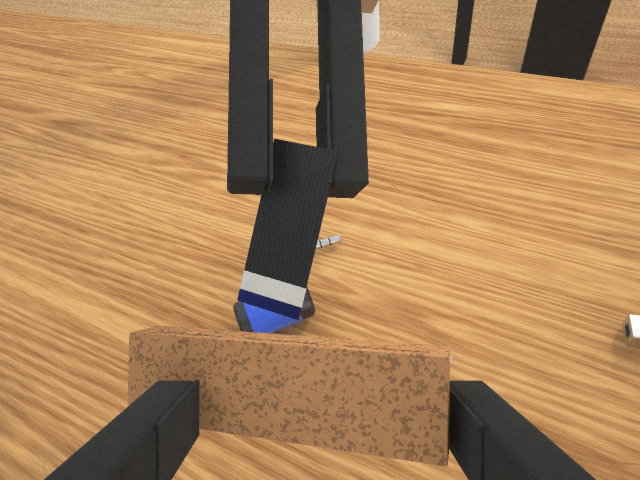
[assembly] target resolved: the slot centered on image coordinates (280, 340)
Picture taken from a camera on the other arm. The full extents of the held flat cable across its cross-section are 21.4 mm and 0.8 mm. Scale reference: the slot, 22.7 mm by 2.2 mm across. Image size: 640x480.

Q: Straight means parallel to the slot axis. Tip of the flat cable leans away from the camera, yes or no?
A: Yes

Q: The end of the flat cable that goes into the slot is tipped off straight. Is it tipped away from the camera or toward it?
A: away

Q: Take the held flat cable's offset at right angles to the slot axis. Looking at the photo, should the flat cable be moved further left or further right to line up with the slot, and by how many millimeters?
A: Further right, 4.1 mm

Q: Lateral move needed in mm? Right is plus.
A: 4.1 mm

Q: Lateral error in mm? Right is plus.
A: -4.1 mm

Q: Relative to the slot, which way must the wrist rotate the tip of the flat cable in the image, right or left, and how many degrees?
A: Right, 12 degrees

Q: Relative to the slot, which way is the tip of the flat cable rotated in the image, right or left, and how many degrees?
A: Left, 12 degrees

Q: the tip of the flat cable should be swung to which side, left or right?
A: right

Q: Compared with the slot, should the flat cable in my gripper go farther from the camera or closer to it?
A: It should go closer to the camera.
